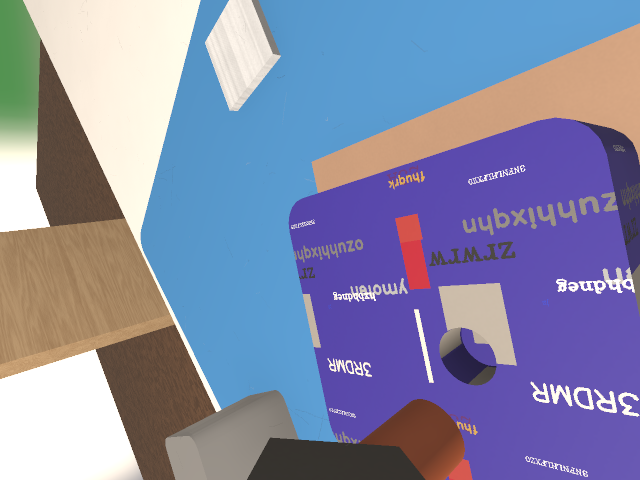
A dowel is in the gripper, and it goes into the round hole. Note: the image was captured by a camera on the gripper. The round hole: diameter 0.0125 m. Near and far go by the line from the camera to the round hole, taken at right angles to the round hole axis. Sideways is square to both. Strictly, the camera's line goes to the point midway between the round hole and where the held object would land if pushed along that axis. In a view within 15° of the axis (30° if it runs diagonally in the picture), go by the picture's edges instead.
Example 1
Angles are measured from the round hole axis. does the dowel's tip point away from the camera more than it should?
no
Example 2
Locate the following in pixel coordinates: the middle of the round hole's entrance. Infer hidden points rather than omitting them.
(466, 356)
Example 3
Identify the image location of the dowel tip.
(432, 432)
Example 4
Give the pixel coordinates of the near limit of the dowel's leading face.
(451, 417)
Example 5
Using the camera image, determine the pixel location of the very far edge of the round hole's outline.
(449, 372)
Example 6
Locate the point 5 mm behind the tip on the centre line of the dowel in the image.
(415, 448)
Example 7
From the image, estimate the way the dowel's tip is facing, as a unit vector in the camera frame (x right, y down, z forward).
[0.74, -0.21, 0.64]
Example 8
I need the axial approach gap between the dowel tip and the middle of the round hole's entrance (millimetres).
22 mm
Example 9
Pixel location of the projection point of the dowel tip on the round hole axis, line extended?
(410, 401)
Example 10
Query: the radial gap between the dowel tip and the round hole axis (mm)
6 mm
